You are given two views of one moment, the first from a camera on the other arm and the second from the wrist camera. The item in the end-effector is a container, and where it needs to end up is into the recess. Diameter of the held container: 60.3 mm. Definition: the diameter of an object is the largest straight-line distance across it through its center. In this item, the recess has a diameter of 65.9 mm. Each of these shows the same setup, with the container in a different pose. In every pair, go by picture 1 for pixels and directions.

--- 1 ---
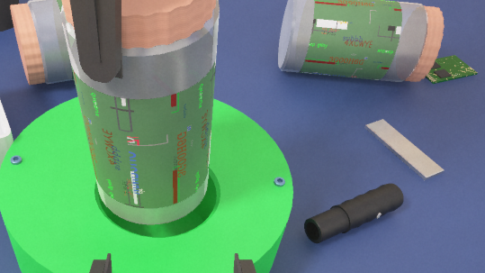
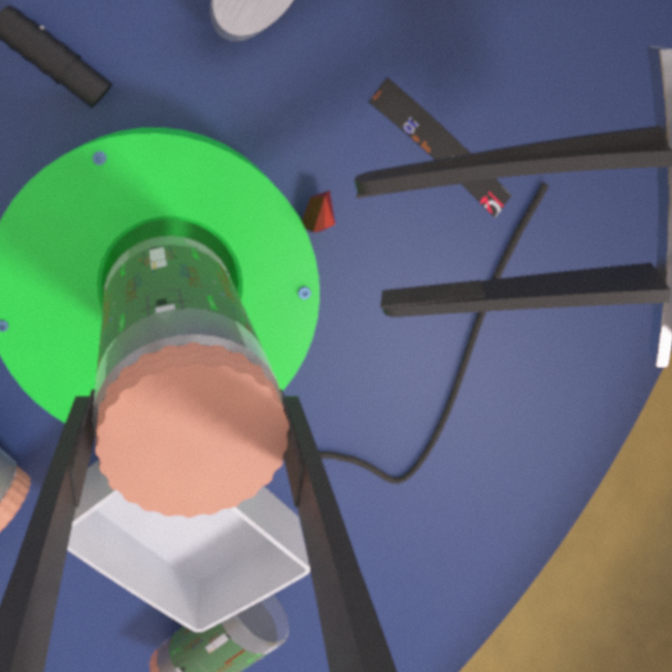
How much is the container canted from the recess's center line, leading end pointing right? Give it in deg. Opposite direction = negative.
3.5

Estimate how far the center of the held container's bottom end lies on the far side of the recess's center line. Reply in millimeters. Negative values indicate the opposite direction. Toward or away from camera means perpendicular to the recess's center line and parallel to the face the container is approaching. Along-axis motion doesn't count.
1.8

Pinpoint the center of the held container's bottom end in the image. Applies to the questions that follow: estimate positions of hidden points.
(152, 182)

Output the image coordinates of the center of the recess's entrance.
(157, 188)

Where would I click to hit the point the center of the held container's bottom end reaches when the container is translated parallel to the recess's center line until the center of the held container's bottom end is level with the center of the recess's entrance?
(152, 186)

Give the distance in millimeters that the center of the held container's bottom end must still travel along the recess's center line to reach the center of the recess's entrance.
2.9 mm

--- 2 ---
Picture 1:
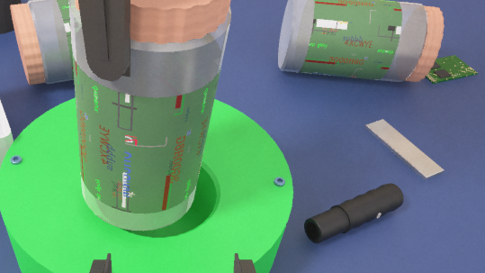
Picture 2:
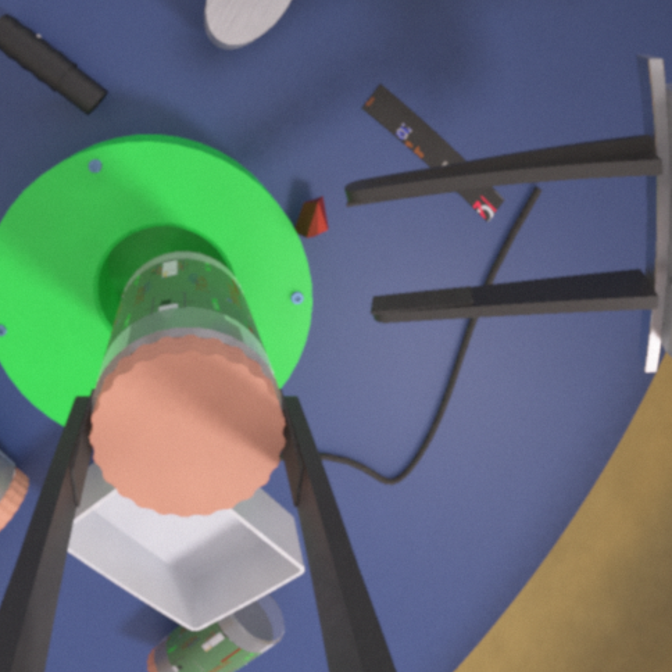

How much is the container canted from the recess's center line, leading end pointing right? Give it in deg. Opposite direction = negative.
-3.2

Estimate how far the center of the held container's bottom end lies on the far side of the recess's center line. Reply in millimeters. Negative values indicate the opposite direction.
-5.6

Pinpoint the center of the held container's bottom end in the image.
(138, 188)

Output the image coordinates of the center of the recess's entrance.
(157, 188)

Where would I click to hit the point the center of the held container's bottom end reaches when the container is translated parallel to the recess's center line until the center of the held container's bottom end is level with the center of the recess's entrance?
(138, 195)

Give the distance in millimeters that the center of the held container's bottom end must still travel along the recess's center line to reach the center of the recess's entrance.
5.8 mm

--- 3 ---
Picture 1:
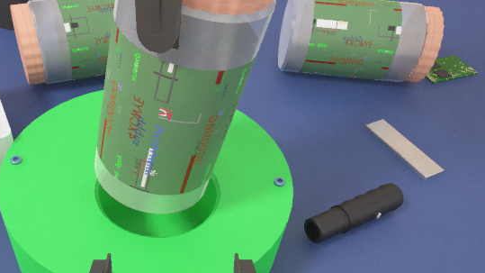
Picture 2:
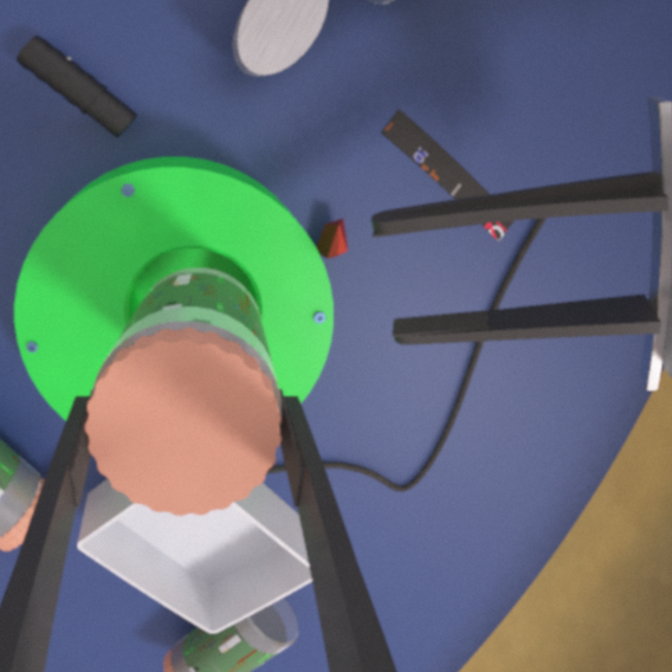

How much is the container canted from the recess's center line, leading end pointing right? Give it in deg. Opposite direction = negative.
-9.6

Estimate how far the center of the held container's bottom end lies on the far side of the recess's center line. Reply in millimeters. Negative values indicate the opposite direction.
-1.4

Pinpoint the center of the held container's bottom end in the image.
(151, 173)

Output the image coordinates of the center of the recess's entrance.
(157, 188)

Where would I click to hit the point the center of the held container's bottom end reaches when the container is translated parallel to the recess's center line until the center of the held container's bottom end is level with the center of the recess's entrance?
(150, 190)

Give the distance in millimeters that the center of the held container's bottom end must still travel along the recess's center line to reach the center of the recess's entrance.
12.8 mm

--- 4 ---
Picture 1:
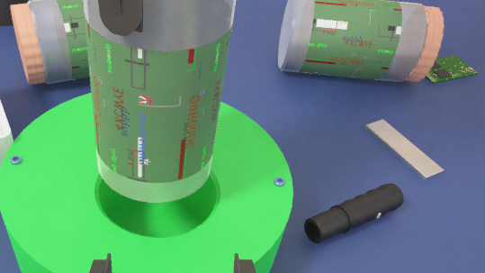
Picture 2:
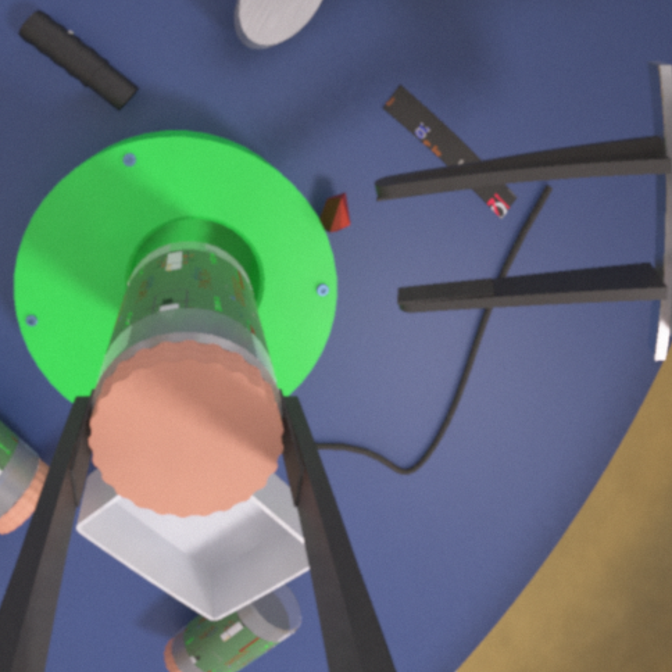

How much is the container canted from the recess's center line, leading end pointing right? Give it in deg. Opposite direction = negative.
-0.4

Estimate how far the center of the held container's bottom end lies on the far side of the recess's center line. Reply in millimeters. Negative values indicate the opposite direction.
4.0

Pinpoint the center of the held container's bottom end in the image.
(154, 164)

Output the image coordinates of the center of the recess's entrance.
(157, 188)

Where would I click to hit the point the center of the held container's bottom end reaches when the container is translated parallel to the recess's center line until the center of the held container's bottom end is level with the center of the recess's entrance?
(153, 183)

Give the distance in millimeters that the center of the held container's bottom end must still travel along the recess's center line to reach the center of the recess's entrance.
14.5 mm

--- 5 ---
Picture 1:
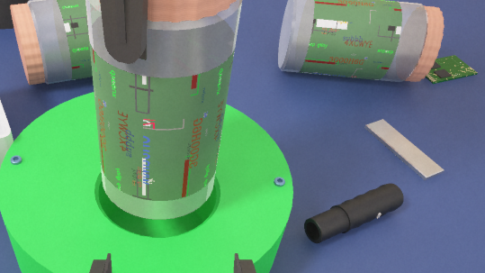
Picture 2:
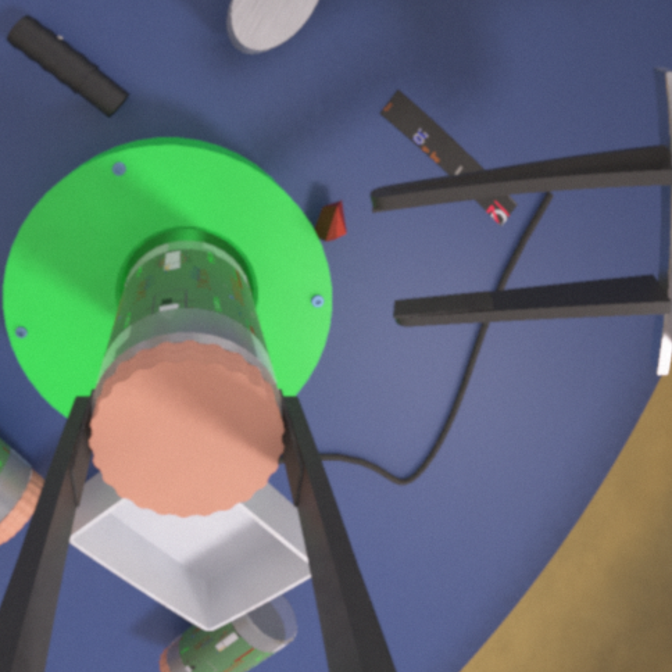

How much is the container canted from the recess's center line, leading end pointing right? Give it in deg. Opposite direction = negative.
0.0

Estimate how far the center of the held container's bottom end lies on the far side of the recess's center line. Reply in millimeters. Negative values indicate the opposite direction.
0.0

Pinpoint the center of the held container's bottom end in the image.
(158, 179)

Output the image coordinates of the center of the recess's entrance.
(157, 188)

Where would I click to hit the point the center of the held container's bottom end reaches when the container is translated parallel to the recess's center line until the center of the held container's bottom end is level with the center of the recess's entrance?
(157, 188)

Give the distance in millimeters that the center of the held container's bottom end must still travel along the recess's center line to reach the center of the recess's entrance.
6.8 mm
